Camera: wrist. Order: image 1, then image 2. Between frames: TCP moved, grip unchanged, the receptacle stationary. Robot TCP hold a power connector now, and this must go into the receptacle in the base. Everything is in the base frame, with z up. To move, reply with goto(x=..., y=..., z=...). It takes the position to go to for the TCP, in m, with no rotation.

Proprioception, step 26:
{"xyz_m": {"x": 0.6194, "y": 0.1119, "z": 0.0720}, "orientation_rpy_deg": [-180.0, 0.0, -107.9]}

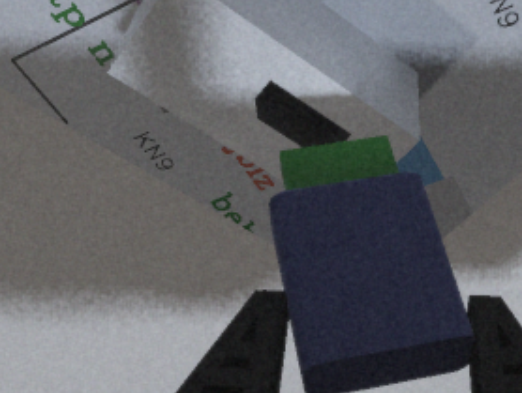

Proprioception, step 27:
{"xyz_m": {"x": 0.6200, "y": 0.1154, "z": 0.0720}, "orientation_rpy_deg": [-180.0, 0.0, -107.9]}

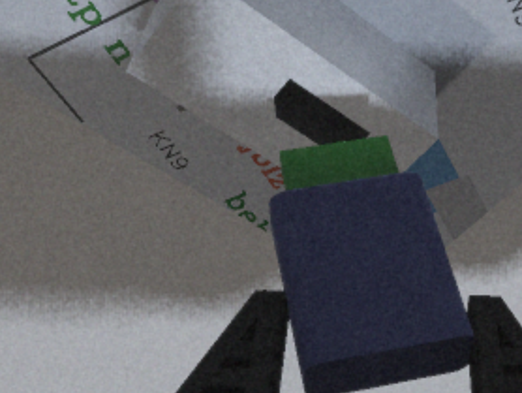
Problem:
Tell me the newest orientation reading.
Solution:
[-180.0, 0.0, -107.9]

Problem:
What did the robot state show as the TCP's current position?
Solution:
{"x": 0.6200, "y": 0.1154, "z": 0.0720}

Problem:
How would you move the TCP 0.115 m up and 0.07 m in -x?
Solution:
goto(x=0.5500, y=0.1154, z=0.1870)

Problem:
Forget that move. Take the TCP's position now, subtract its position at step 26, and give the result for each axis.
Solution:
{"x": 0.0006, "y": 0.0035, "z": 0.0000}

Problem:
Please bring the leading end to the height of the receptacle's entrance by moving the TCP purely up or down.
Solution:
goto(x=0.6200, y=0.1154, z=0.0534)
